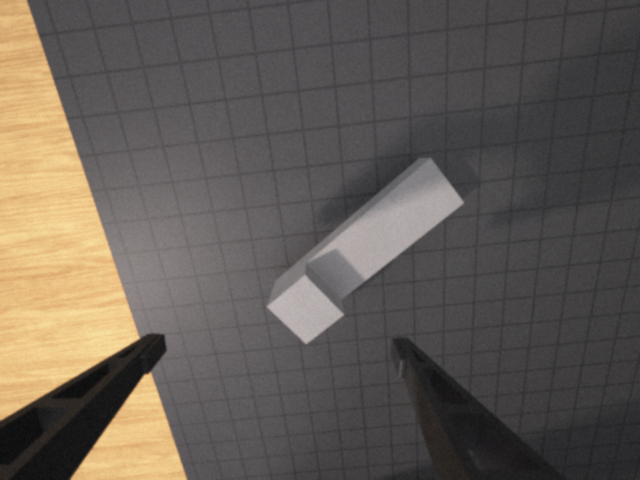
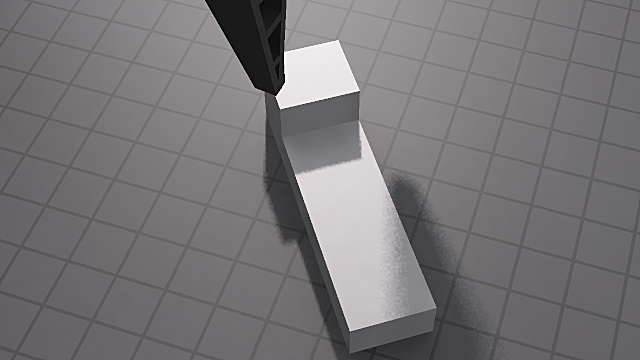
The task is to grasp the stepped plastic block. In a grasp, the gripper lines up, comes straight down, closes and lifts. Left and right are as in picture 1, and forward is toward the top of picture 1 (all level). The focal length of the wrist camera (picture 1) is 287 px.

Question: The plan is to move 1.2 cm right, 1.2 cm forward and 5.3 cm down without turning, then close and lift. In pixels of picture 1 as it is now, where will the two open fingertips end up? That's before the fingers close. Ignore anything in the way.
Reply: (228, 269) and (390, 273)

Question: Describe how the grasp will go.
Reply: It slips out as the fingers close.
